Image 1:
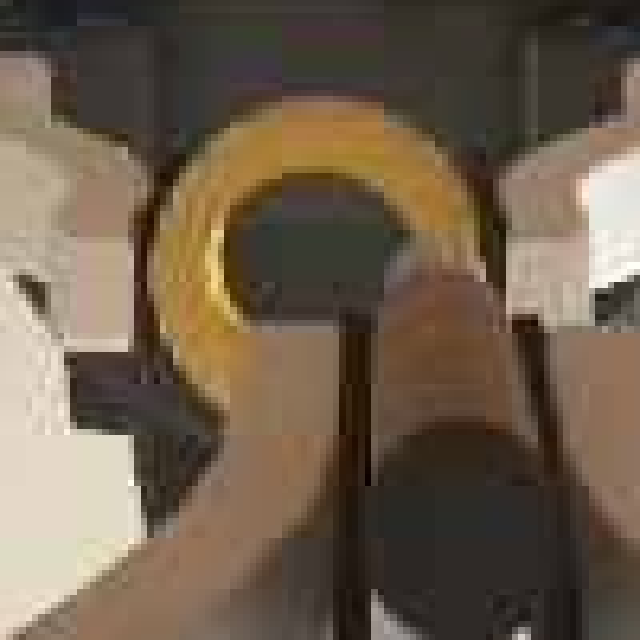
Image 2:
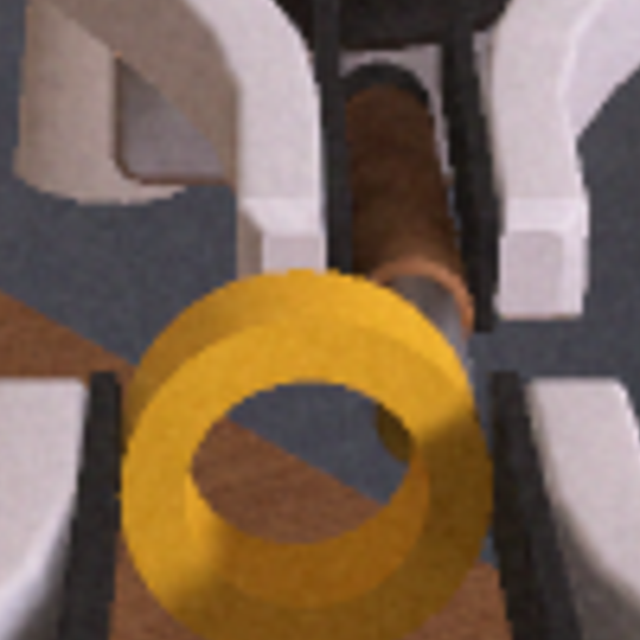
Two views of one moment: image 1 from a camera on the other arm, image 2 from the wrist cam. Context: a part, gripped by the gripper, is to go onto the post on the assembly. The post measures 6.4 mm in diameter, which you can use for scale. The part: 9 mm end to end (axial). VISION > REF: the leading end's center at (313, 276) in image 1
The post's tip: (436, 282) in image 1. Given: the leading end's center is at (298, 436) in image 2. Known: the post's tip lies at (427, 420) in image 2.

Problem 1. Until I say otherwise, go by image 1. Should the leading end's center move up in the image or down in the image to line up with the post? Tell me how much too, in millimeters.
0.0 mm
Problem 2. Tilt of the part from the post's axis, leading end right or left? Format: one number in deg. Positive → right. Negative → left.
-2.2
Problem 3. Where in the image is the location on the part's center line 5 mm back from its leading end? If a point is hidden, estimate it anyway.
(318, 263)
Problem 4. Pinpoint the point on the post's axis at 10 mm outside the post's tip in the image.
(433, 257)
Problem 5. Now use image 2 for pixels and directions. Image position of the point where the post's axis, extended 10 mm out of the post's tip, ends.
(437, 485)
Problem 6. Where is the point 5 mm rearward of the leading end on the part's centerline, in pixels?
(303, 469)
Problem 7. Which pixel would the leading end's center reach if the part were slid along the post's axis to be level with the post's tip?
(297, 419)
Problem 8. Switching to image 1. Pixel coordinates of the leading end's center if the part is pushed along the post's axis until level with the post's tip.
(313, 283)
